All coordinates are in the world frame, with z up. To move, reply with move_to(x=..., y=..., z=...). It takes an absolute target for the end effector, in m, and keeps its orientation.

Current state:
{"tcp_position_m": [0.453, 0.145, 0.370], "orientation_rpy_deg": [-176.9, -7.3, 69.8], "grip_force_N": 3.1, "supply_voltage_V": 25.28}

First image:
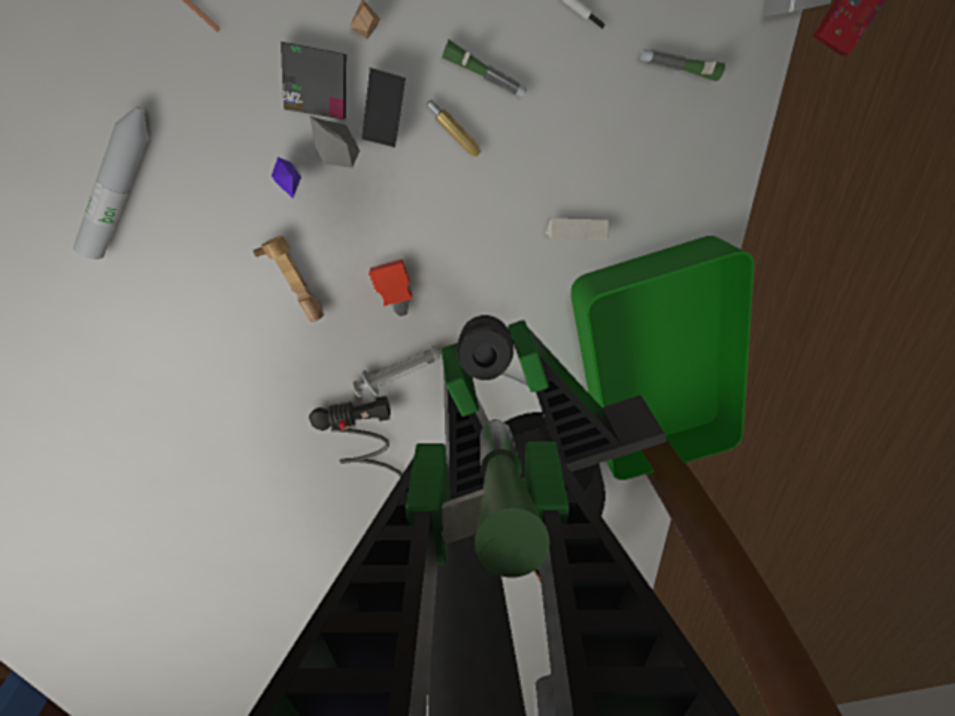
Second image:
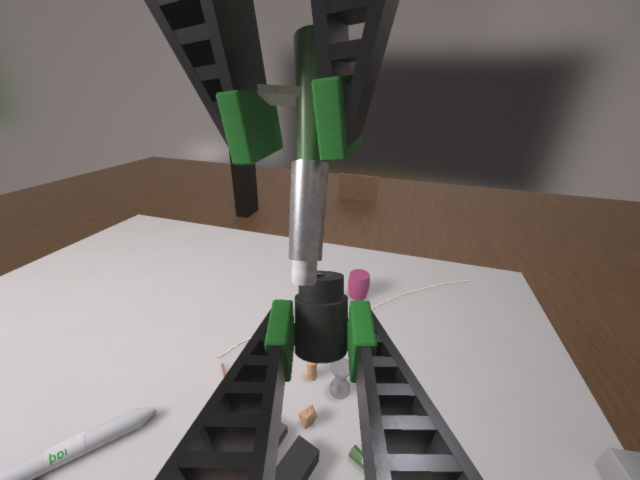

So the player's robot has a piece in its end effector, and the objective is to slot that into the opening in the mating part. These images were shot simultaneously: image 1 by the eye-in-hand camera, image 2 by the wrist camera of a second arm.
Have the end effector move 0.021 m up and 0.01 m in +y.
move_to(x=0.453, y=0.155, z=0.391)
